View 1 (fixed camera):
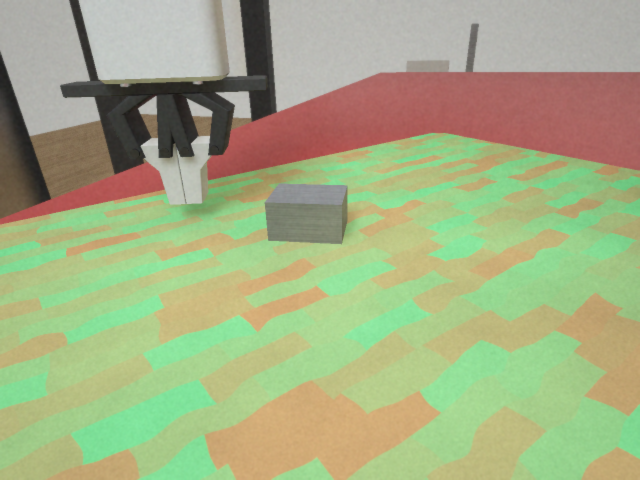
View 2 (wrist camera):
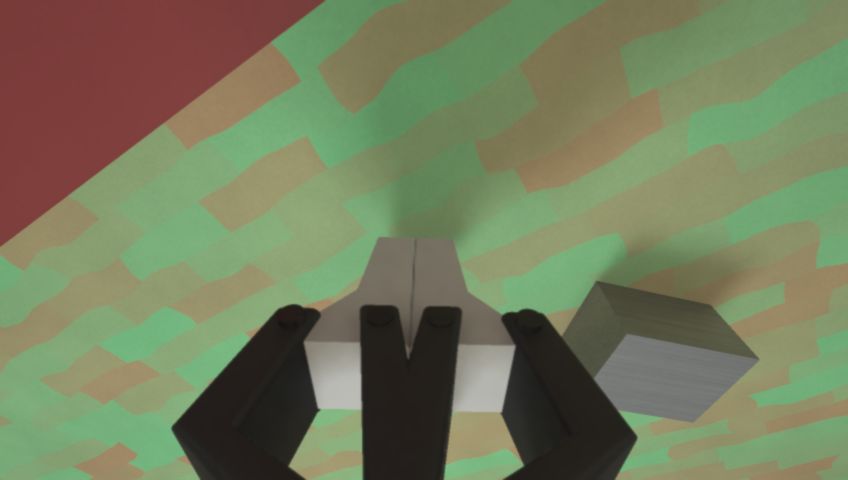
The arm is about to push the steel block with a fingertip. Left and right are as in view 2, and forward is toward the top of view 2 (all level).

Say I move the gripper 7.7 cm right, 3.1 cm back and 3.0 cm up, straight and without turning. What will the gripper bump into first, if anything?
Nothing

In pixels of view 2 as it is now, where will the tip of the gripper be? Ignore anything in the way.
(752, 463)
